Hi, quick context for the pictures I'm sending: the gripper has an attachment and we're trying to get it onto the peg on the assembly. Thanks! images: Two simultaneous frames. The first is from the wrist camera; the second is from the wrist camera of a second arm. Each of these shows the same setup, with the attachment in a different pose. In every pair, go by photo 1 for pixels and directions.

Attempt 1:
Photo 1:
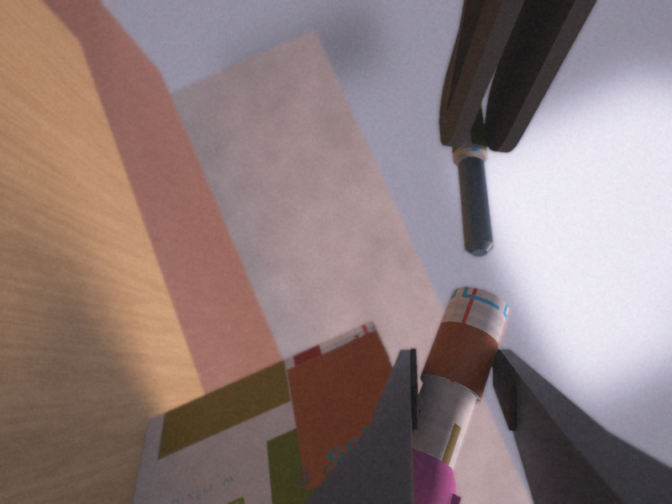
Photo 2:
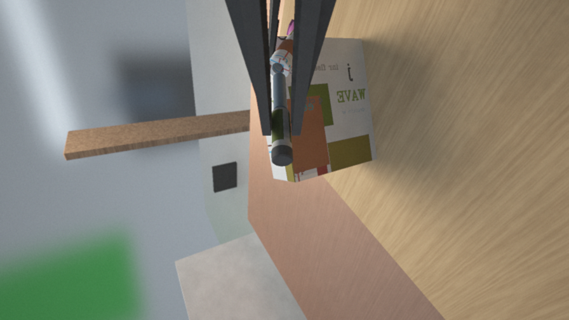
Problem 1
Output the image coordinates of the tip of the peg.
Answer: [479, 253]
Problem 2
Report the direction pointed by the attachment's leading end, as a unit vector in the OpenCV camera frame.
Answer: [0.41, -0.82, 0.41]

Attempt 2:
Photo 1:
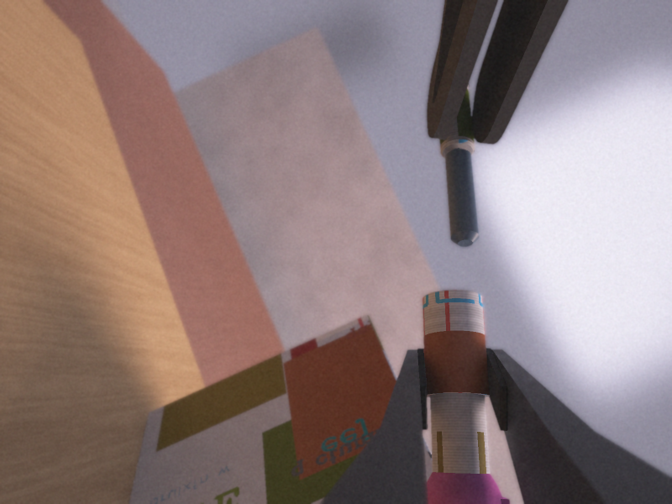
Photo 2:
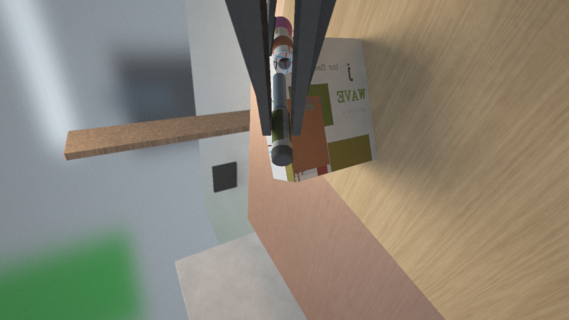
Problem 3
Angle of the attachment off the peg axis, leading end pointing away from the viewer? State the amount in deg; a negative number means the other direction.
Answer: -8
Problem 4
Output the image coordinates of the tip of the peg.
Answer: [465, 243]
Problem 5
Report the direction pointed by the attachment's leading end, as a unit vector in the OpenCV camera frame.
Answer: [0.02, -0.94, 0.35]
